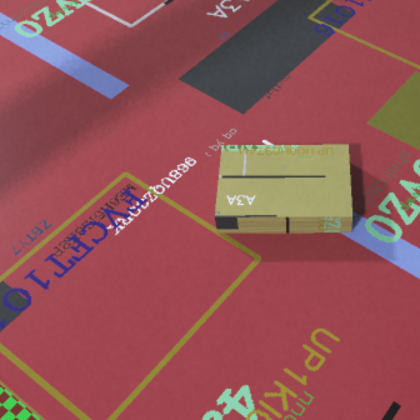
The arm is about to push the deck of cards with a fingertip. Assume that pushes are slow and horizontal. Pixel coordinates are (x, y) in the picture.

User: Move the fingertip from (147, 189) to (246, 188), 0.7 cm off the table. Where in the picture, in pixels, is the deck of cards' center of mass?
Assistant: (284, 187)

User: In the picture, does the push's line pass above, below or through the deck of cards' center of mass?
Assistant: Through it

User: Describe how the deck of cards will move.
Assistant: It slides along with almost no turn.
